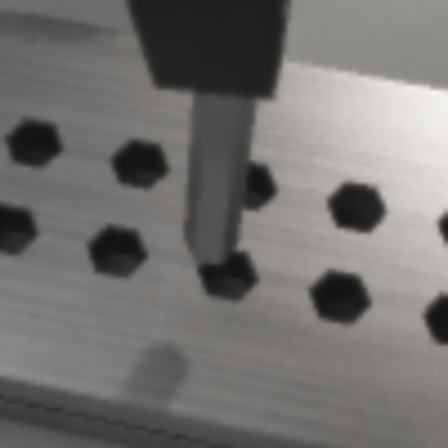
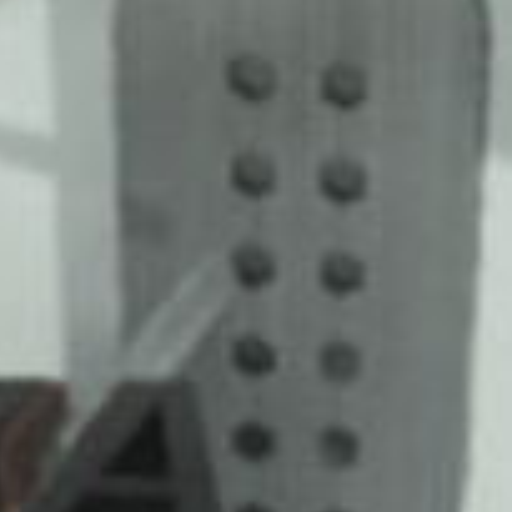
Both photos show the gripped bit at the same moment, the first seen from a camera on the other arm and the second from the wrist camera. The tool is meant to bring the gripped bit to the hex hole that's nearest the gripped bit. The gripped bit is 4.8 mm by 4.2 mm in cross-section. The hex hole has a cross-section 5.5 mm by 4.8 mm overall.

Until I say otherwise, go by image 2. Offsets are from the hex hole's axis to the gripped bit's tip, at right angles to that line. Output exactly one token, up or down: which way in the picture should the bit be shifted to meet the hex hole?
down
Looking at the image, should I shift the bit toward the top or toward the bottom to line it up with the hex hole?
Shift it toward the bottom of the image.
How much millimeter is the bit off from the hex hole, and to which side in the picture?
1.8 mm to the left
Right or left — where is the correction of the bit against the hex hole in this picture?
Right
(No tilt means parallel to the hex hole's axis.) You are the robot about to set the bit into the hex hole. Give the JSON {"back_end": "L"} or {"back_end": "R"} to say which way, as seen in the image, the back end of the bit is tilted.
{"back_end": "L"}
